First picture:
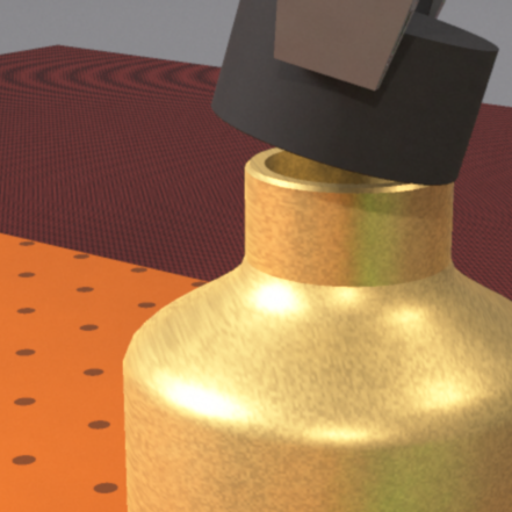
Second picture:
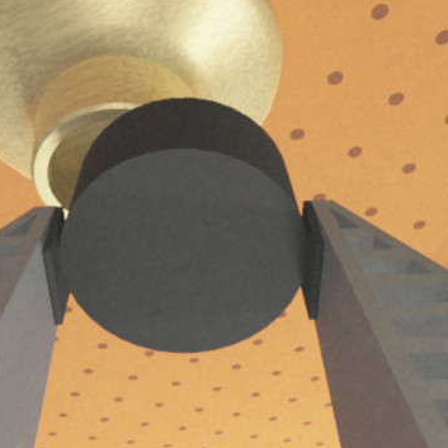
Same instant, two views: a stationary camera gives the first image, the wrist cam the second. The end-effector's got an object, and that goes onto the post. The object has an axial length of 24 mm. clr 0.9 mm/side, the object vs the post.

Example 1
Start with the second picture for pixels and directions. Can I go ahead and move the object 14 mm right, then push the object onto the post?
Not yet. That move goes the wrong way. Swing the object's rear end 4.3 deg right and 15.1 deg away from the camera, pivoting on its leading end. Shift the object 14 mm left. Then push it straight on.
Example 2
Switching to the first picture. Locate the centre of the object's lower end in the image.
(334,141)
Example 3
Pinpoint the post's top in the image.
(349,163)
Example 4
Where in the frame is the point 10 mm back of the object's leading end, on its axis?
(350,88)
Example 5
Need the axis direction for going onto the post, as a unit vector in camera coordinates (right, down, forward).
[-0.02, 0.95, 0.30]
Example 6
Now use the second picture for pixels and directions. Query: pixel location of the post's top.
(120,178)
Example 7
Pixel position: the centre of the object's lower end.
(183,197)
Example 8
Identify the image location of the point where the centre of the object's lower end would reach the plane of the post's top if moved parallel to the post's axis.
(181,175)
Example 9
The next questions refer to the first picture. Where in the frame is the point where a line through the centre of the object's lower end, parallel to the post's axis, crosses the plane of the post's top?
(334,180)
